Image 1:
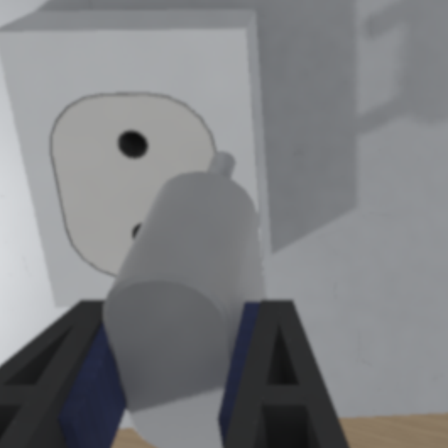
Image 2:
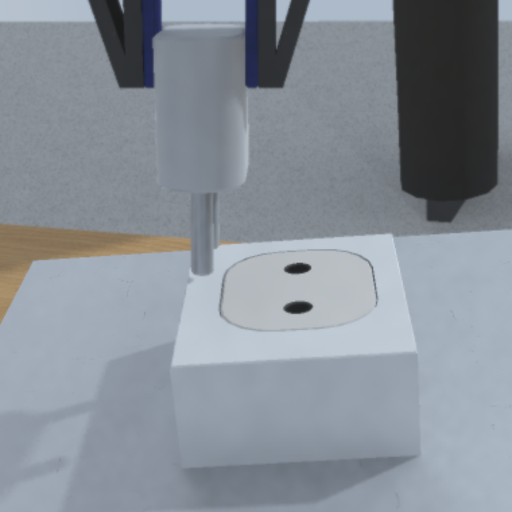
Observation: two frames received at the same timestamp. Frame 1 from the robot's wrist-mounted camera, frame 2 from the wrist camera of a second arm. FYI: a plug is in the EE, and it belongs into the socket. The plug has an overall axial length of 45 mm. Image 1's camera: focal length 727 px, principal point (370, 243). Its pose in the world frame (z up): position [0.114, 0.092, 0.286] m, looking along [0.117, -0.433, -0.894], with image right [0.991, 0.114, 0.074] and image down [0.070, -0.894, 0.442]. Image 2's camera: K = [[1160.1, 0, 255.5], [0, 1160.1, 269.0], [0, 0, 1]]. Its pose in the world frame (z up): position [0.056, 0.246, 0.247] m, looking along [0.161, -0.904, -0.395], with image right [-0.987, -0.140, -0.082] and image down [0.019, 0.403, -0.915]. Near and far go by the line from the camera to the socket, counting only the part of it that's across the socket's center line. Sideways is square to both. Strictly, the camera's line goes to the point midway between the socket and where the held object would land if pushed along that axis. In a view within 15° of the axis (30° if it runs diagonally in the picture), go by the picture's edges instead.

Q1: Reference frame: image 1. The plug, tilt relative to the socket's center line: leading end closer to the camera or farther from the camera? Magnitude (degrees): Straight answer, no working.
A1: closer, 9 degrees

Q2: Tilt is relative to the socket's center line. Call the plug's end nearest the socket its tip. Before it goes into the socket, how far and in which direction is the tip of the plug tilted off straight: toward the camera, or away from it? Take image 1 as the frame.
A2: 9° toward the camera

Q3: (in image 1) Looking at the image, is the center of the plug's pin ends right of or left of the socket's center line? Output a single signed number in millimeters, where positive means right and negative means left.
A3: 16
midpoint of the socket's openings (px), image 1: (139, 191)
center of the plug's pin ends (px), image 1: (229, 205)
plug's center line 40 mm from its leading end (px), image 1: (184, 349)
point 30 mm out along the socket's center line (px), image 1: (100, 263)
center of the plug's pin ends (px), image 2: (205, 260)
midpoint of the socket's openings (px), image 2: (297, 287)
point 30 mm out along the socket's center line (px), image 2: (287, 144)
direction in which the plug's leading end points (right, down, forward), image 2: [0.00, 0.96, 0.28]
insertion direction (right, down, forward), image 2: [0.08, 0.91, 0.40]
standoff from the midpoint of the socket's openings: 7 mm
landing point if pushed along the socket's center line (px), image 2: (209, 291)
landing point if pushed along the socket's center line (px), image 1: (233, 192)
